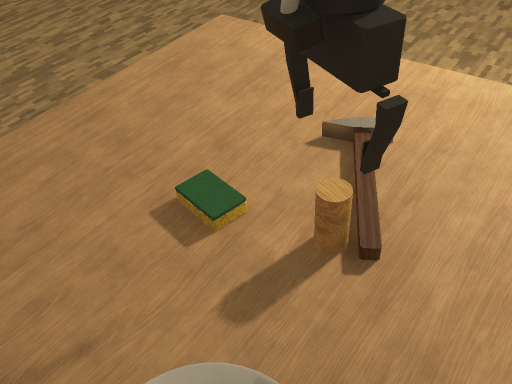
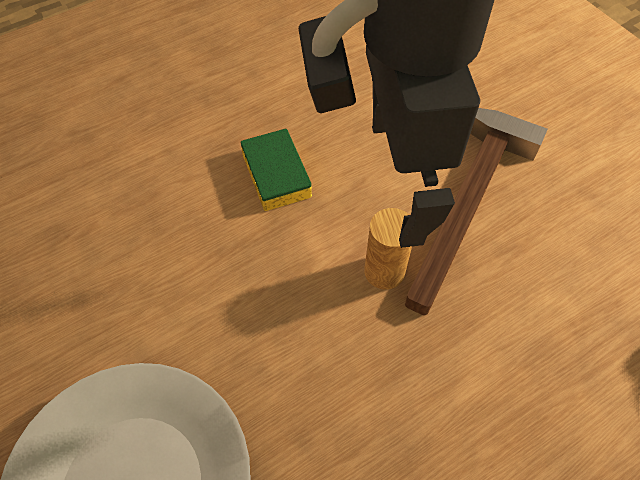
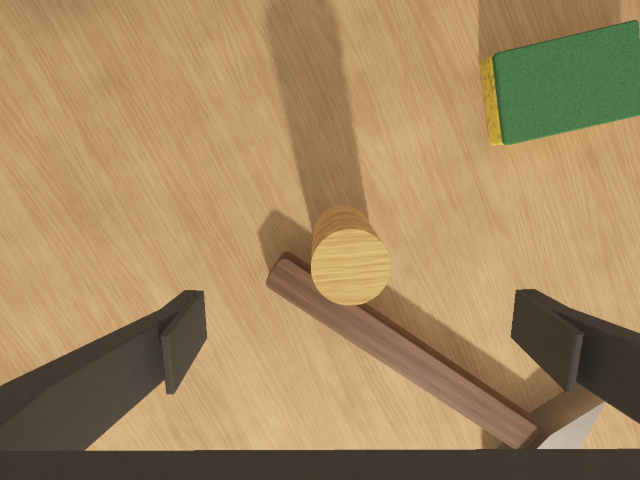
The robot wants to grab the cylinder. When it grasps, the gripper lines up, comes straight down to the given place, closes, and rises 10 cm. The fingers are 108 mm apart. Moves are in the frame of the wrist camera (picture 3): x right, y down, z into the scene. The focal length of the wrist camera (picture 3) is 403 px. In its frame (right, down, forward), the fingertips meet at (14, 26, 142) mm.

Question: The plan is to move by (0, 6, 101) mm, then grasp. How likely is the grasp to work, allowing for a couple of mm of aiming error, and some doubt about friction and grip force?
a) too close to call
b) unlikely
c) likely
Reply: b

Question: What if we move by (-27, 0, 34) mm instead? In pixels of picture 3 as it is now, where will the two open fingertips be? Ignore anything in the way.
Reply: (167, 300) and (414, 299)

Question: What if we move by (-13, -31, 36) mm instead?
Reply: (200, 230) and (444, 229)

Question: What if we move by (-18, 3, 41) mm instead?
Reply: (192, 305) and (429, 304)

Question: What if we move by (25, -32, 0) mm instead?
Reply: (278, 225) and (584, 223)
